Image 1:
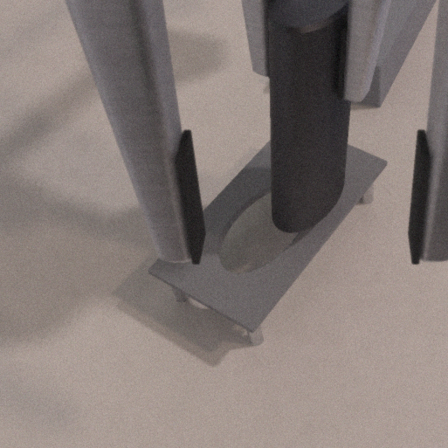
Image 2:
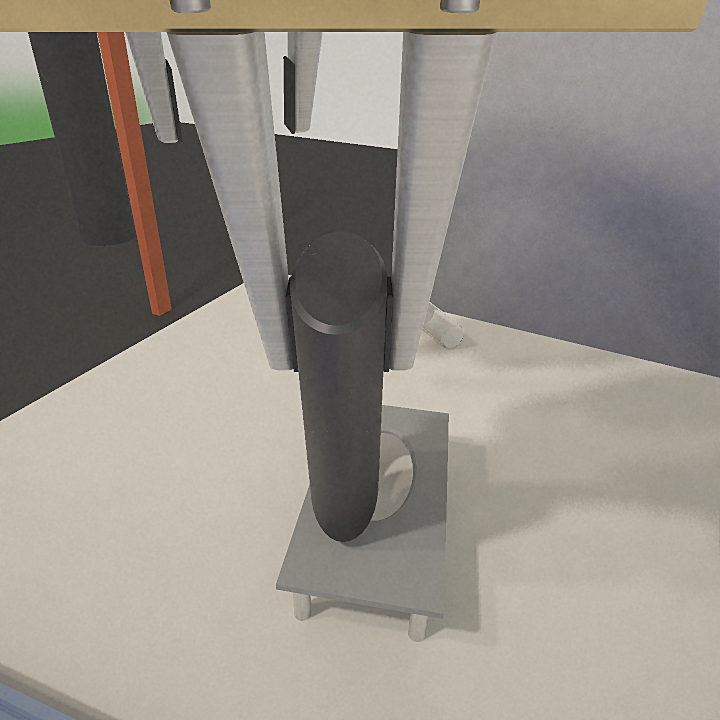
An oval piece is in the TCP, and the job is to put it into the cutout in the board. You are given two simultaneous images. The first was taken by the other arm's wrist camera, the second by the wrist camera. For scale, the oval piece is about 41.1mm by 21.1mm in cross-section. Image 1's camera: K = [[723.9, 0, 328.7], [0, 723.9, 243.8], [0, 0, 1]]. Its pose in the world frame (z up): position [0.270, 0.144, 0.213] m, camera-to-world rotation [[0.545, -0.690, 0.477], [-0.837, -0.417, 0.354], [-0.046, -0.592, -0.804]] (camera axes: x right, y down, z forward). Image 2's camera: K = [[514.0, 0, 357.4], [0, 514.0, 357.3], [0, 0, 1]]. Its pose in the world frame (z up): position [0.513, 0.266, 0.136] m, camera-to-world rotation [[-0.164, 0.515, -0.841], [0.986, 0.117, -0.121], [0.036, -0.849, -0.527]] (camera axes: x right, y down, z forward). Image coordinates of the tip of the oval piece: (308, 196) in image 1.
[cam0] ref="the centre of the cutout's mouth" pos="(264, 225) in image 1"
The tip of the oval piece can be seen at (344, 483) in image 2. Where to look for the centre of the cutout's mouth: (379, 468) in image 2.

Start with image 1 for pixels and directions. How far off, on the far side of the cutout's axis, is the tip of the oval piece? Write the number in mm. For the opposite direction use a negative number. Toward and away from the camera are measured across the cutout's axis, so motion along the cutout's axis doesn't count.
5

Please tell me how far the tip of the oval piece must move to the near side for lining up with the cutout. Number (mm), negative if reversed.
5

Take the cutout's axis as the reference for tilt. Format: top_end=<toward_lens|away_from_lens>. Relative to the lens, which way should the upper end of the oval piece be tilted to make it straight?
top_end=toward_lens

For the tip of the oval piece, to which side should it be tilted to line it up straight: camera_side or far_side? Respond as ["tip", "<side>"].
["tip", "far_side"]

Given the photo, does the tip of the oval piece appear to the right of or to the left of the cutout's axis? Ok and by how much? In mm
17 mm right

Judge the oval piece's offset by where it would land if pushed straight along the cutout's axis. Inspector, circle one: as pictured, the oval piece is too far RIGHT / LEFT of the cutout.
Right

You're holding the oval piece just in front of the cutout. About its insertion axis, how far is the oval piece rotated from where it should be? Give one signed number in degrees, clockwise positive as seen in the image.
-10°

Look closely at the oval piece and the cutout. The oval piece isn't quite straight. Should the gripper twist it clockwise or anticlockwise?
clockwise
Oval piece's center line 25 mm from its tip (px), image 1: (310, 140)
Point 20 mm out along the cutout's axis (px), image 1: (257, 188)
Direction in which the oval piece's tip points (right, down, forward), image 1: [-0.05, 0.69, 0.73]
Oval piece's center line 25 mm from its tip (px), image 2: (343, 430)
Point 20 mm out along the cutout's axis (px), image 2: (382, 423)
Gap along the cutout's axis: 6 mm
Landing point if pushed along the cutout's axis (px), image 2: (344, 497)
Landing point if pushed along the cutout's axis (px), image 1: (310, 207)

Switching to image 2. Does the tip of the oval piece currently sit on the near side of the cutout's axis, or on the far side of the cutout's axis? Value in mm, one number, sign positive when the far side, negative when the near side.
-14
